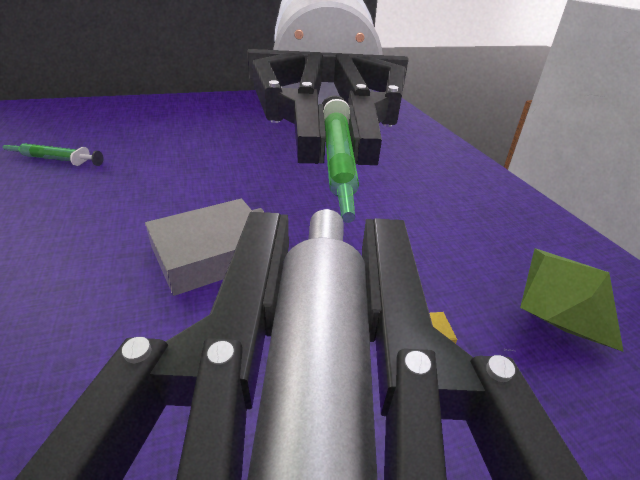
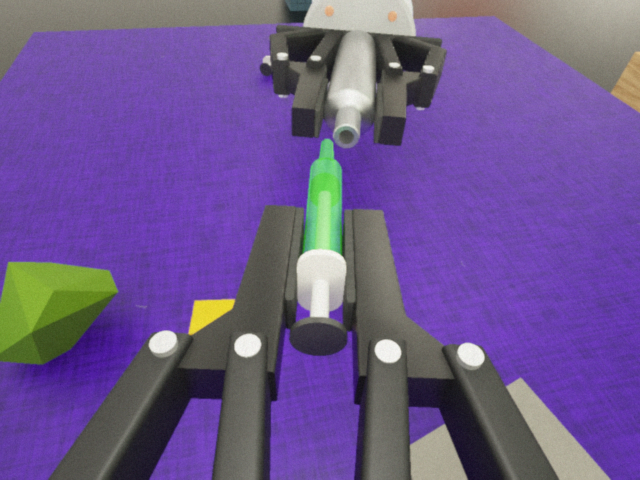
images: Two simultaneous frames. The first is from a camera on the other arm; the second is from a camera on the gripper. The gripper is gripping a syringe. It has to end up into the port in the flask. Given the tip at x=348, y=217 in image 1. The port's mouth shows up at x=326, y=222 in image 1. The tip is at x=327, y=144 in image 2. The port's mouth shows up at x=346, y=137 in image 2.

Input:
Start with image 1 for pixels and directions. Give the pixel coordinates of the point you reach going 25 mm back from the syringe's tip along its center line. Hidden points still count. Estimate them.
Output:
x=342, y=174
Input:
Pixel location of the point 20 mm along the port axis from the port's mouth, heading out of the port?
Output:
x=328, y=184
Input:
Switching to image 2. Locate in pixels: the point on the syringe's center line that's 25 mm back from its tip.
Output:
x=325, y=183
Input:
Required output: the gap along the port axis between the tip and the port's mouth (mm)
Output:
4.3
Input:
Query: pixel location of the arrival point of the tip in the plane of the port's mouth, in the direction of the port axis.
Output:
x=328, y=138
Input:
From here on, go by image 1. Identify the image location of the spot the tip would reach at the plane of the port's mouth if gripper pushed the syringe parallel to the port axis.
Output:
x=348, y=226
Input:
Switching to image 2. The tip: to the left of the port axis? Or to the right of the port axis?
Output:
left
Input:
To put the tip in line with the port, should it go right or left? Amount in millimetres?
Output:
6.4 mm right
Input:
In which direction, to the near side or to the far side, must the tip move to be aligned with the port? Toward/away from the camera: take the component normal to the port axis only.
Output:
near side
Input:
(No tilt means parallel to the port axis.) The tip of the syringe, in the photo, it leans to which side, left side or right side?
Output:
left
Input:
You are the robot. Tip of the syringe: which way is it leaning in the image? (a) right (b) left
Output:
b
